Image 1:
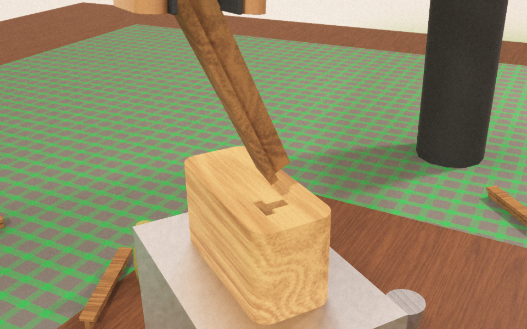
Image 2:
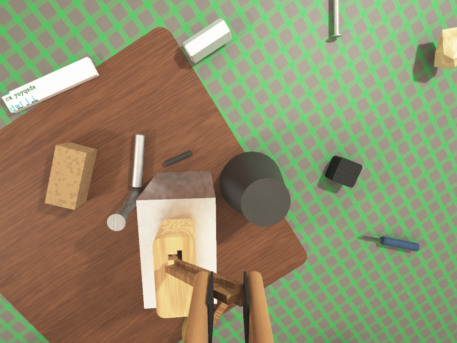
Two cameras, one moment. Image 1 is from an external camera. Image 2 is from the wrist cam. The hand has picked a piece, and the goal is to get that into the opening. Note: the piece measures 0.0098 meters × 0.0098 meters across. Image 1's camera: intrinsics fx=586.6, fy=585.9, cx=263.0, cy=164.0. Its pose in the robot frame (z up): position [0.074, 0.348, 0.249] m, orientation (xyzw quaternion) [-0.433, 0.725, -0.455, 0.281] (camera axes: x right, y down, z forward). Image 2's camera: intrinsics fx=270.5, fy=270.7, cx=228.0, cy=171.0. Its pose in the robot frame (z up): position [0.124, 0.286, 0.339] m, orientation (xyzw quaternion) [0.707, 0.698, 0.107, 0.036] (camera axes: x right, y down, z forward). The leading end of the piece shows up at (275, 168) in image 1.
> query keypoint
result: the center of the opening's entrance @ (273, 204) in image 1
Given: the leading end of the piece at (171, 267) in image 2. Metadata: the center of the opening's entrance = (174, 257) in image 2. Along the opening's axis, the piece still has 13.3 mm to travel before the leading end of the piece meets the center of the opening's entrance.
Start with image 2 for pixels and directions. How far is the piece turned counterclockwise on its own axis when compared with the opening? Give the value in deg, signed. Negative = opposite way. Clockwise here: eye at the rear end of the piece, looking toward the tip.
0
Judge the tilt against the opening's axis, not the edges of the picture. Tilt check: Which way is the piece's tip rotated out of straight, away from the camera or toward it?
The tip is rotated 24° away from the camera.
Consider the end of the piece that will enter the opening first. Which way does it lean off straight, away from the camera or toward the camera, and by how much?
Away from the camera, 24°
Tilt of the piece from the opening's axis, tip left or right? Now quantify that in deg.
23° left
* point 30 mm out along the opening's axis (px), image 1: (272, 122)
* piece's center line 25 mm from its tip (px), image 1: (253, 122)
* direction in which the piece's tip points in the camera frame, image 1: [0.29, 0.55, 0.78]
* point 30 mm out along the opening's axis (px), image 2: (170, 281)
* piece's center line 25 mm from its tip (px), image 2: (186, 274)
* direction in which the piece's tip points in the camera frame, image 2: [-0.54, 0.12, 0.83]
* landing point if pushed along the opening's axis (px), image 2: (173, 257)
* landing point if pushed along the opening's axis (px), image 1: (276, 203)
